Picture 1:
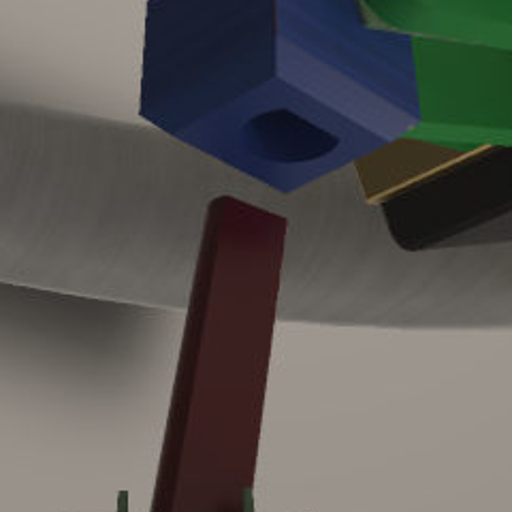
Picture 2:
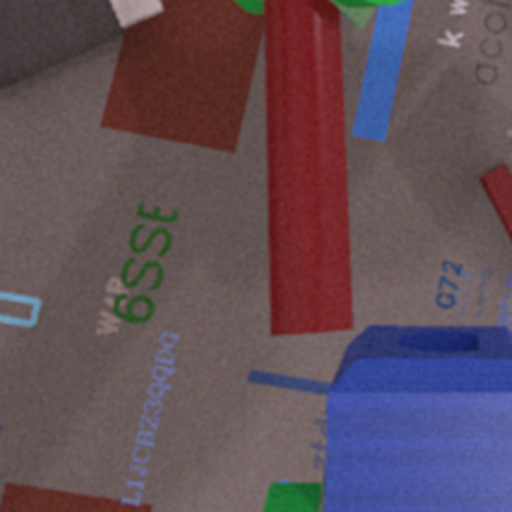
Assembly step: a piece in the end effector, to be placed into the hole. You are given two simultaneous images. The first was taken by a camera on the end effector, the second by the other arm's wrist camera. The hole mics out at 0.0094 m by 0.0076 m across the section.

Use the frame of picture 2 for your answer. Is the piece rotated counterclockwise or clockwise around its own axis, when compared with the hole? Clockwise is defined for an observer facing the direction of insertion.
Counterclockwise

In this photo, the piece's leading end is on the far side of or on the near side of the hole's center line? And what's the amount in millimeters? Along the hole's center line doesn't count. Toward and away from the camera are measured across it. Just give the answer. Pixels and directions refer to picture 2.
4.9 mm to the near side

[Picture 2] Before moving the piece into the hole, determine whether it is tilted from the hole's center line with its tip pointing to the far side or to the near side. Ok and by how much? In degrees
8° to the near side
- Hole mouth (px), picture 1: [290, 136]
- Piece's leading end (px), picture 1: [246, 216]
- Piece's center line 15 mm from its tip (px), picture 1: [223, 362]
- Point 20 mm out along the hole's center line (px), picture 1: [297, 348]
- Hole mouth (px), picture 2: [446, 341]
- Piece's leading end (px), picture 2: [318, 331]
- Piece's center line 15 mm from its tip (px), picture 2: [312, 156]
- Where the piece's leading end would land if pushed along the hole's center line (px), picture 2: [317, 353]
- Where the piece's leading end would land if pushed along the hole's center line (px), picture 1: [246, 199]
